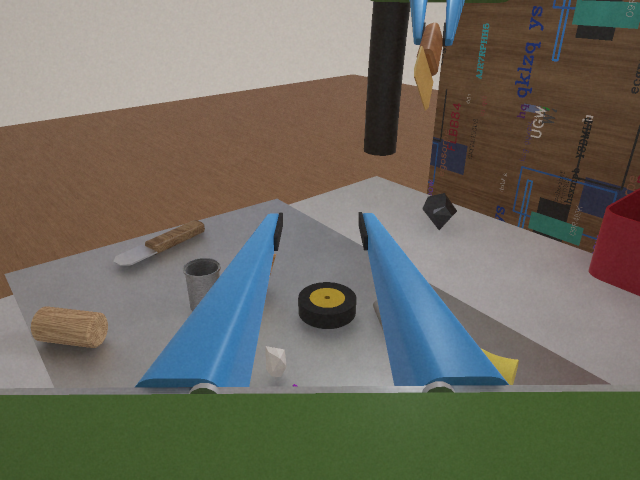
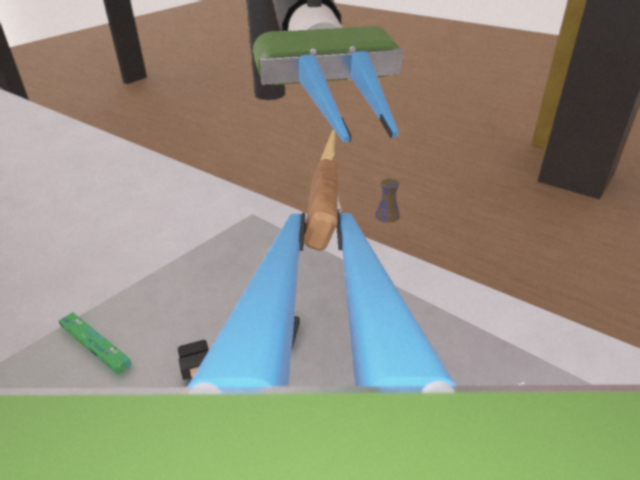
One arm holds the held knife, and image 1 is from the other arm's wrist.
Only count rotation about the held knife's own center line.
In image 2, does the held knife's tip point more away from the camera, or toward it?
Away
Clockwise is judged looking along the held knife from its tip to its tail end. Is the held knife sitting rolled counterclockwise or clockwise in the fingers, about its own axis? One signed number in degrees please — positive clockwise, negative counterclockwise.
-22
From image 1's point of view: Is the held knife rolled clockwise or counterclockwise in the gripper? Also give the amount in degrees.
22 degrees counterclockwise
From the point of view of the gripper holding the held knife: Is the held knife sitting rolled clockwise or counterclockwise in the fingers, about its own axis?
Clockwise
